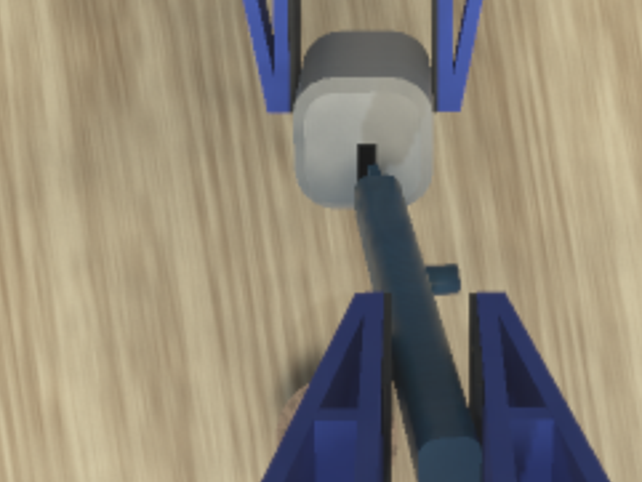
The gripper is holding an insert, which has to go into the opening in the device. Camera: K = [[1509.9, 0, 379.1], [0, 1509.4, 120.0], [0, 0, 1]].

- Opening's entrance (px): (367, 166)
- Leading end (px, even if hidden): (371, 178)
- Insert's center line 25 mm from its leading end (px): (389, 245)
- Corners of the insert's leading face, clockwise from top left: (367, 165), (375, 164), (376, 191), (368, 192)
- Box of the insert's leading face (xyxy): [367, 164, 376, 192]
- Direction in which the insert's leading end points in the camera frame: [-0.11, -0.38, 0.92]
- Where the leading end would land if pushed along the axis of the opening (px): (372, 173)
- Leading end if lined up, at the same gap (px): (366, 172)
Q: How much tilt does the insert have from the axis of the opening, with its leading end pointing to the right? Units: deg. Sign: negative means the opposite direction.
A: -8
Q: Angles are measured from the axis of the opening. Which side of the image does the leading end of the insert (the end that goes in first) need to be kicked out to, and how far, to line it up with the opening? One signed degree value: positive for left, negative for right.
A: -8°
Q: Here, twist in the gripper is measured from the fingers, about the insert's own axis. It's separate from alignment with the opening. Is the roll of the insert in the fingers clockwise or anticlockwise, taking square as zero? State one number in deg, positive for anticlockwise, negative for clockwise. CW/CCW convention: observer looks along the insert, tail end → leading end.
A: 0
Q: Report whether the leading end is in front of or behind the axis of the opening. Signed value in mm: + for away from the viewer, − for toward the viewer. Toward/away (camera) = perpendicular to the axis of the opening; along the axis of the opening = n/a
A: +1.1
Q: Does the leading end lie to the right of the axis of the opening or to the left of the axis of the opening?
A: Right
